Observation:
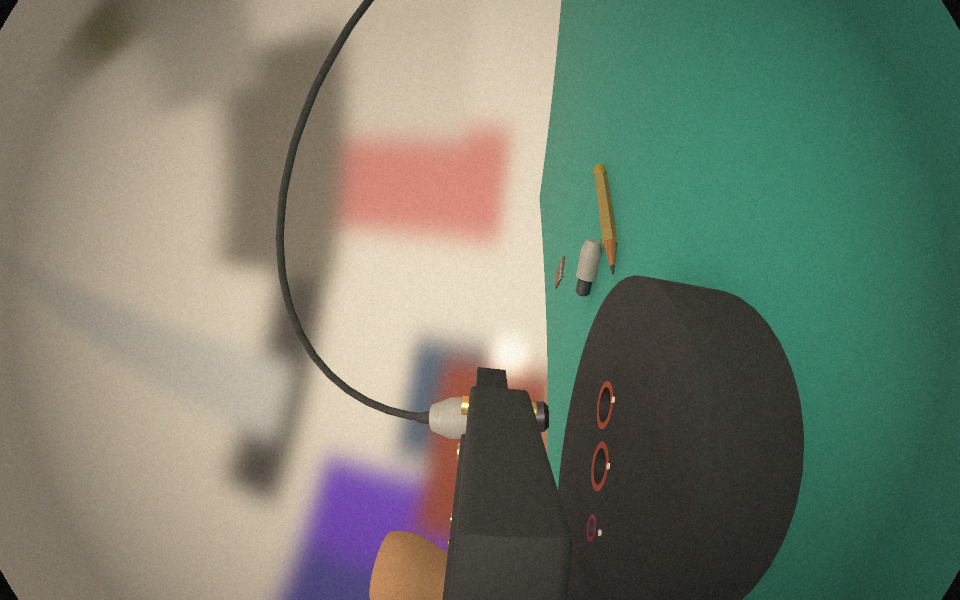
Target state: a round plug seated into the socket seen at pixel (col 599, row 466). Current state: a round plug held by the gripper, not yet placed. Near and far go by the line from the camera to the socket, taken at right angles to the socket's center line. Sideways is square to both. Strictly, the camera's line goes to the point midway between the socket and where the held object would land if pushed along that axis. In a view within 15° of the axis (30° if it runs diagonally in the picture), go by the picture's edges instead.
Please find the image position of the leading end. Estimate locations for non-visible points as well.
(548, 416)

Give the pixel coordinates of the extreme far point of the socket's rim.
(594, 464)

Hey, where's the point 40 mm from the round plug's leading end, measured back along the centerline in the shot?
(440, 418)

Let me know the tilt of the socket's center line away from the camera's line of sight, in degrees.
71°

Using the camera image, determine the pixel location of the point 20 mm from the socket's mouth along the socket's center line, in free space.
(536, 461)

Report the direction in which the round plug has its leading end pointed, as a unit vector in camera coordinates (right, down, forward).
[0.99, -0.05, -0.13]

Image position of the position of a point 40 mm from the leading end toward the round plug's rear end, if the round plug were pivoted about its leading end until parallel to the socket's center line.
(439, 400)

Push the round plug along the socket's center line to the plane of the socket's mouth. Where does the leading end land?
(588, 420)

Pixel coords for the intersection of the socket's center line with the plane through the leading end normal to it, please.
(552, 462)

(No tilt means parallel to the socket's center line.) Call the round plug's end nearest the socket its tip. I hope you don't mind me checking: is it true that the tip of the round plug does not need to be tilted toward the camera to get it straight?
Yes

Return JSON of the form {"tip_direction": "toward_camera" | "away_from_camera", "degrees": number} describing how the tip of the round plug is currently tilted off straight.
{"tip_direction": "toward_camera", "degrees": 7}

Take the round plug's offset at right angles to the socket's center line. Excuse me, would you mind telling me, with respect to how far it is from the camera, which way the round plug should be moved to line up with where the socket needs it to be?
Nearer the camera

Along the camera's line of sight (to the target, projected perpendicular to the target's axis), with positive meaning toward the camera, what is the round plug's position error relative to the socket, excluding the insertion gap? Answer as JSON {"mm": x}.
{"mm": -19.7}

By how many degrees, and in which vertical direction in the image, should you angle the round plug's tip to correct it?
9° down

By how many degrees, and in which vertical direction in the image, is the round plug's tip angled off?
9° up
